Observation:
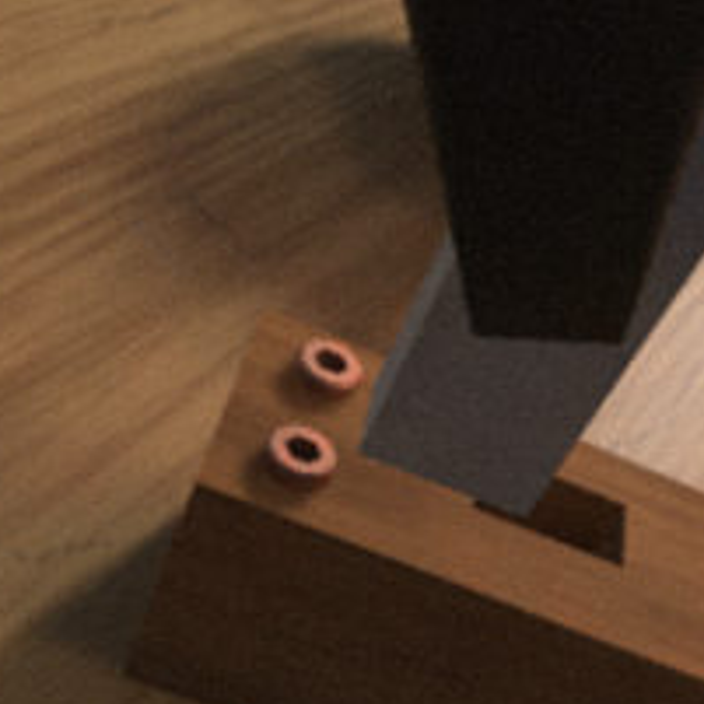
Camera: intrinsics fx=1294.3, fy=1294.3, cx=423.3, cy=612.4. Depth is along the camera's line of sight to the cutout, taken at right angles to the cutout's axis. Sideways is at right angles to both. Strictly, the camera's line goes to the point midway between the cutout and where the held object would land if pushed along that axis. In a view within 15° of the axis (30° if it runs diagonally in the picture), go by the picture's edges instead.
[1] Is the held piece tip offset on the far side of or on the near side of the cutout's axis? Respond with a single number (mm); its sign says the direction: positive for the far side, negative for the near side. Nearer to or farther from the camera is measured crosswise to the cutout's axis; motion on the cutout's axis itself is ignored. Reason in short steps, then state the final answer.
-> Leading end at (445, 455), cutout at (552, 506)
Gap along the axis ≈ 4.9 mm
Pushed straight in, it lands at (416, 507)
Its miss has a component of 72.7 px to the near side
Scale that way ≈ 9.55 px/mm
Offset = 72.7 / 9.55 = 7.6 mm
=> -7.6
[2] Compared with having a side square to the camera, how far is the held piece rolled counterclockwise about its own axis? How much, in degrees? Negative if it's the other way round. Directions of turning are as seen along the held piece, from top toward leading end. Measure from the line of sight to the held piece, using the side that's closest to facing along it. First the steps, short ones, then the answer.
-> Across its leading end, its midline runs from (370, 426) to (519, 484)
Square to the camera, that would run from (375, 414) to (516, 496)
So it's rolled about 14° counterclockwise
=> +14
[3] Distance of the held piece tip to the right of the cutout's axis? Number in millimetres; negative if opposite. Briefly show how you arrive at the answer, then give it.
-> Leading end at (445, 455), cutout at (552, 506)
Gap along the axis ≈ 4.9 mm
Pushed straight in, it lands at (416, 507)
Its miss has a component of 114.4 px left
Scale that way ≈ 14.91 px/mm
Offset = 114.4 / 14.91 = 7.7 mm
=> -7.7
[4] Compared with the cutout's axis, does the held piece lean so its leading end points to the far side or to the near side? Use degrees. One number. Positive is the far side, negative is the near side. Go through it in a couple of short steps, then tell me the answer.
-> If it were straight, the held piece would be seen about 51° from end-on
It's seen about 49° from end-on
Its top leans 51 - 49 = 2° to the near side, so its leading end points to the far side
=> +2
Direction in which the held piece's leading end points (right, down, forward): [-0.37, 0.57, 0.73]
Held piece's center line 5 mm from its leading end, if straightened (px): (478, 398)
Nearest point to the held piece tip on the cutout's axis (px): (585, 457)
